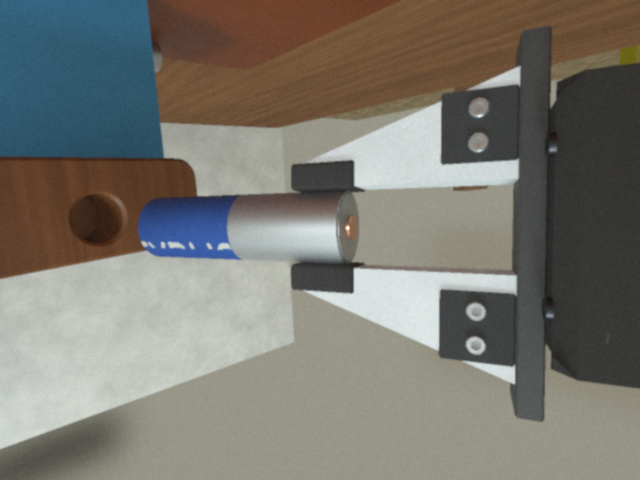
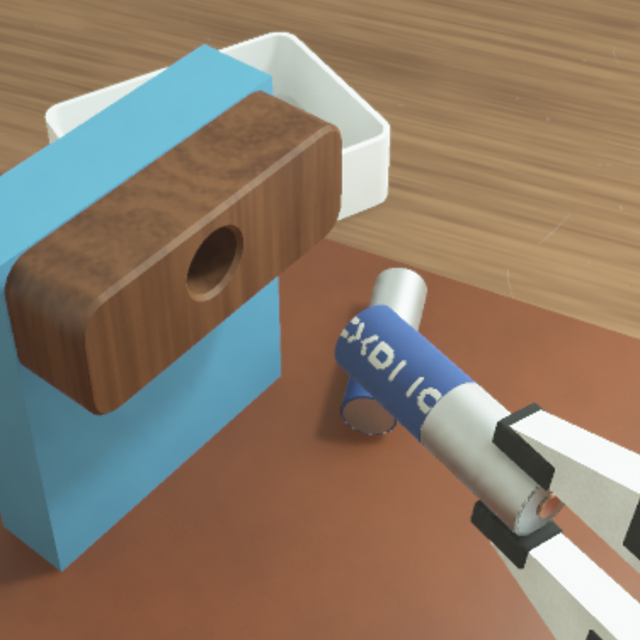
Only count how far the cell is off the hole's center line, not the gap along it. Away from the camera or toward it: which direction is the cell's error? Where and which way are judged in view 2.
Away from the camera.

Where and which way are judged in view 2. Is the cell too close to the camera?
No.

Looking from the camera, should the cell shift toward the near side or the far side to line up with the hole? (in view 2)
Near side

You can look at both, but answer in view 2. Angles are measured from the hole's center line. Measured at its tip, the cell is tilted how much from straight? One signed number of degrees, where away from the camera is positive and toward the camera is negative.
+8°

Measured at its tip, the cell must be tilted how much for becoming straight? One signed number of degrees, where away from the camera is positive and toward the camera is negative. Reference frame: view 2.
-8°

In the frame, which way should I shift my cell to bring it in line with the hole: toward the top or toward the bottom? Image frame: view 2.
bottom

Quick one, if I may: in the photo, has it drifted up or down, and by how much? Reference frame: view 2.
Up, 3.0 mm

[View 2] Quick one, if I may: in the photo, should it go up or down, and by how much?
Down, 3.0 mm

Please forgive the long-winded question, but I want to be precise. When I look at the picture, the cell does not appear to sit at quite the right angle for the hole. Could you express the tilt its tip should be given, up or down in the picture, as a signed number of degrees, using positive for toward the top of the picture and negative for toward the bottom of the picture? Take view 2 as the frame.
-11°

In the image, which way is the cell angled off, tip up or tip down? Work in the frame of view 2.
Tip up
